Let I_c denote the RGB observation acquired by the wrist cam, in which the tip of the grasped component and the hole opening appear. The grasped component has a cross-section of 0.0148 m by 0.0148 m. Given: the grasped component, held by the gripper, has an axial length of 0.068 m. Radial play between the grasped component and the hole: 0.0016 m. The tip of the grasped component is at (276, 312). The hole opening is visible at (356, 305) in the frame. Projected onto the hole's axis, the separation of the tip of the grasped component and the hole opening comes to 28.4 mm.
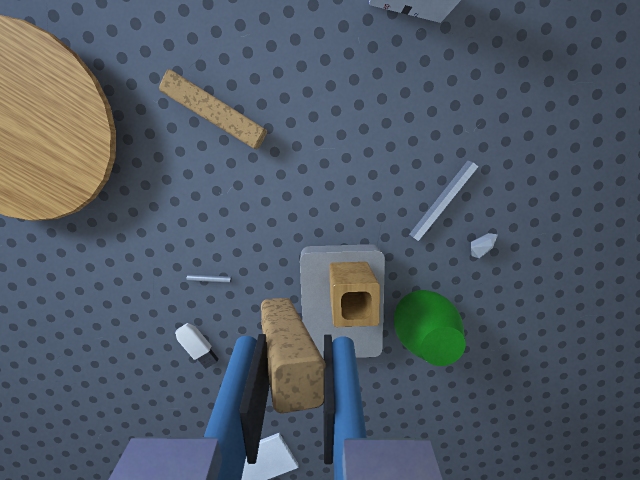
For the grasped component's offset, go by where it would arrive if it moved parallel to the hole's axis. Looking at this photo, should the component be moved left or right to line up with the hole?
It should be moved right.

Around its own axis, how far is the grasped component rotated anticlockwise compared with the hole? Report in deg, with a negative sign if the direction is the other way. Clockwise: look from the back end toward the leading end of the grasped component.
-2.1

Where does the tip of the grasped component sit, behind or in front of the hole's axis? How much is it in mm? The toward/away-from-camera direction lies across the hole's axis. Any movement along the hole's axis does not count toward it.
12.4 mm in front

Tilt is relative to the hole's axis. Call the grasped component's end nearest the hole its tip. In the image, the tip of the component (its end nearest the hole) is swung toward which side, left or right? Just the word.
left

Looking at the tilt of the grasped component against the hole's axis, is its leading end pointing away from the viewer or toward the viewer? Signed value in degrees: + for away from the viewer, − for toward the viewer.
10.5

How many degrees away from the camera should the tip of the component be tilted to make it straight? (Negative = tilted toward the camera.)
-10.5°
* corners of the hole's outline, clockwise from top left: (341, 292), (371, 291), (371, 319), (341, 320)
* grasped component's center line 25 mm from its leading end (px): (282, 330)
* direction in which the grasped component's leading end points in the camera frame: [-0.23, -0.06, 0.97]
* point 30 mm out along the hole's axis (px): (364, 333)
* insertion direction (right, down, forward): [-0.02, -0.25, 0.97]
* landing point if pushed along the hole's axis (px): (282, 289)
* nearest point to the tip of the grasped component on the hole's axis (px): (364, 332)
